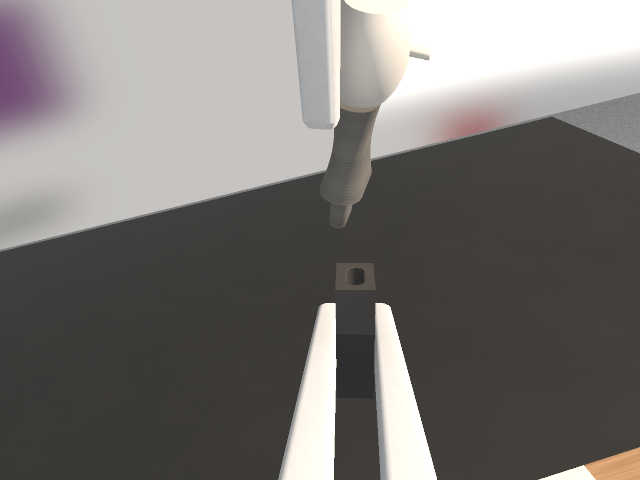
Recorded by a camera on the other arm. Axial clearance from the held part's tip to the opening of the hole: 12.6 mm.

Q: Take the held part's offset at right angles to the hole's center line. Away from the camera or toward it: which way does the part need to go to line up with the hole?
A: away

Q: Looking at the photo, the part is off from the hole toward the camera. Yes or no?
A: Yes

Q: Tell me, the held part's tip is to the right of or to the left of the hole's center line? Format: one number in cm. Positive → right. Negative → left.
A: -0.3

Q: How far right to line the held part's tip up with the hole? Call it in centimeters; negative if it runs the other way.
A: 0.3

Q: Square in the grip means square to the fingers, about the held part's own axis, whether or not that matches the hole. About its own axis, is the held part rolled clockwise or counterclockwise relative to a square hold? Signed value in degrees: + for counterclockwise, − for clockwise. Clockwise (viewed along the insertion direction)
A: 3

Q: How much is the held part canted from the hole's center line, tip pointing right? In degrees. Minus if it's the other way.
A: -8

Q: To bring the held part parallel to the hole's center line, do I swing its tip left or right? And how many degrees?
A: right, 8°

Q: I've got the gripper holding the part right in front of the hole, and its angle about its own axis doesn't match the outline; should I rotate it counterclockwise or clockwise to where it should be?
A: Rotate it 14° counterclockwise.

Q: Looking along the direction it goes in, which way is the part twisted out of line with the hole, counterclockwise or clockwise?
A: It's twisted 14° clockwise out of line.

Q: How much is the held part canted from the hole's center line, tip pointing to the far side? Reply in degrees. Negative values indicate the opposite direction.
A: 21

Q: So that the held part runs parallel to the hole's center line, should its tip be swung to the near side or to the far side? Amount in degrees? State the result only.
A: near side, 21°
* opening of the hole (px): (355, 275)
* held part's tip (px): (340, 216)
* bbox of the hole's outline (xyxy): [346, 267, 364, 284]
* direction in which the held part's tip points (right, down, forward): [-0.10, 0.71, 0.69]
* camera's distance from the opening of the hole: 10.5 cm
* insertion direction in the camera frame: [0.02, 0.92, 0.40]
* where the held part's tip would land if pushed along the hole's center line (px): (340, 280)
